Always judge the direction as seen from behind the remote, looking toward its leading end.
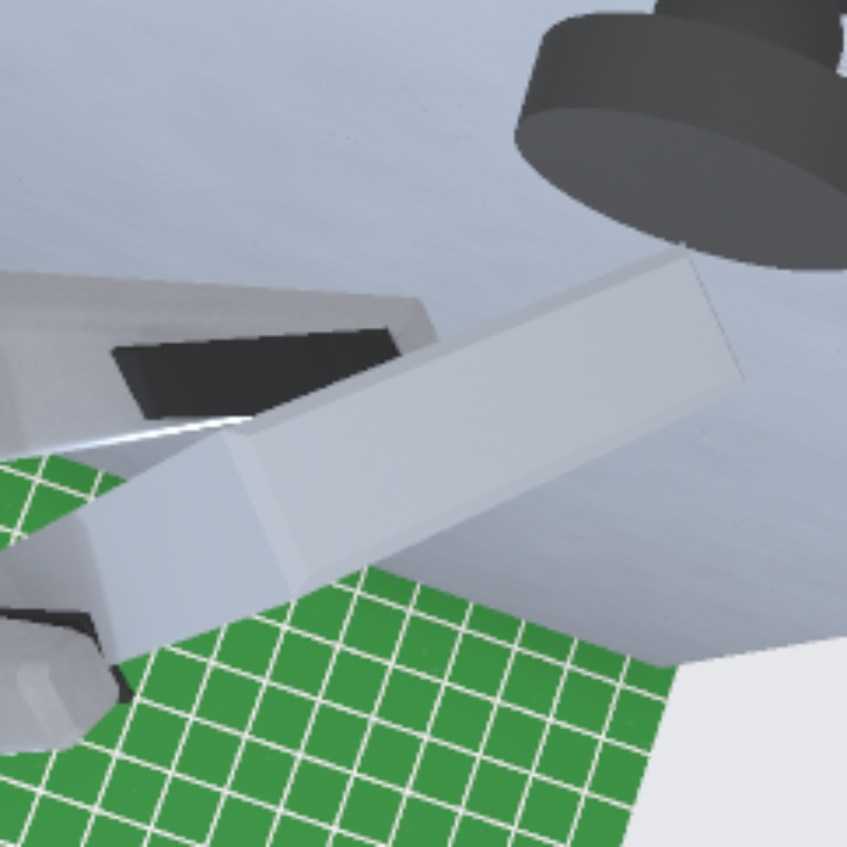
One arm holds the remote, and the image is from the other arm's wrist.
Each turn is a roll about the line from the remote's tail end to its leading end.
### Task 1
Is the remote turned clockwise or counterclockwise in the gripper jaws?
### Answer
Counterclockwise

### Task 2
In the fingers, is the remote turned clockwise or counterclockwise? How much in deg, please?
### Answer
Counterclockwise, 17.6°
